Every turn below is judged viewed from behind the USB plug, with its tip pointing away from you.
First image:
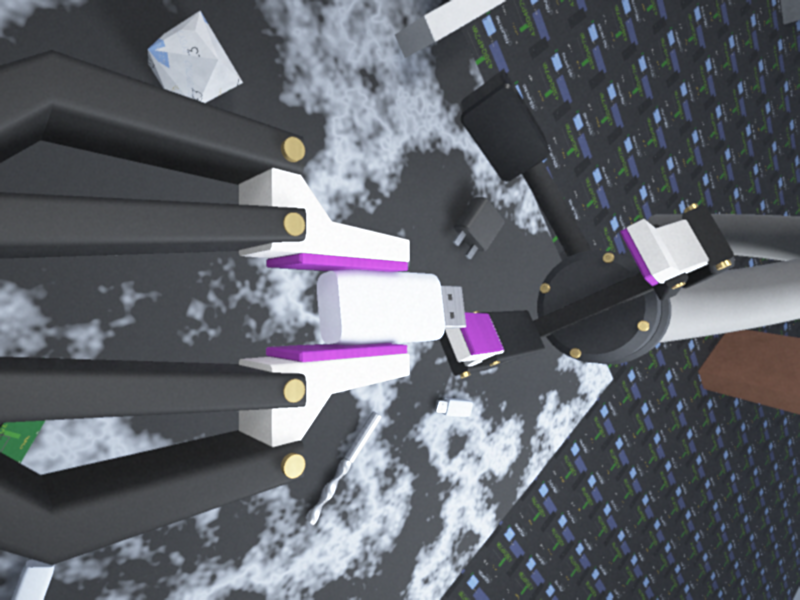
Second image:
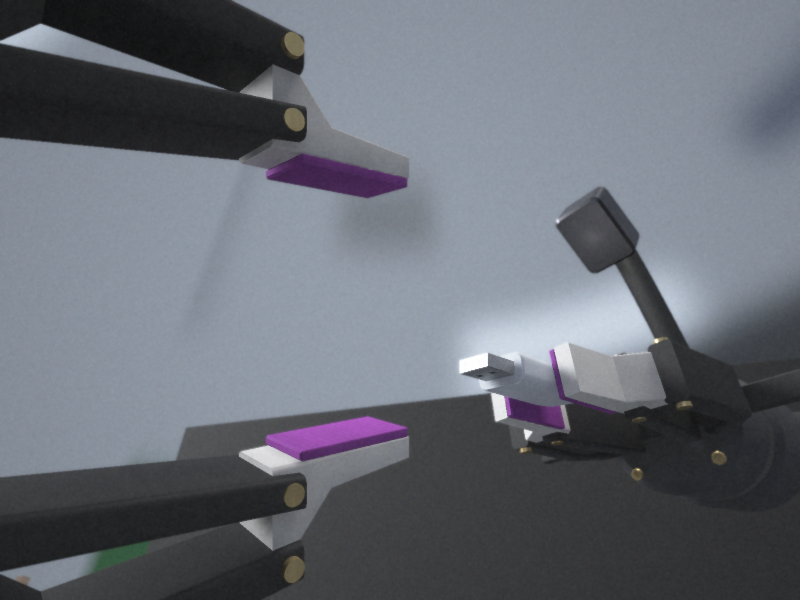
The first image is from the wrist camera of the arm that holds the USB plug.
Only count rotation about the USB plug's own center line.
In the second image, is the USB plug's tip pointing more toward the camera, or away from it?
toward
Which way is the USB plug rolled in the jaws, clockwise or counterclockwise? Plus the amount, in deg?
counterclockwise, 9°
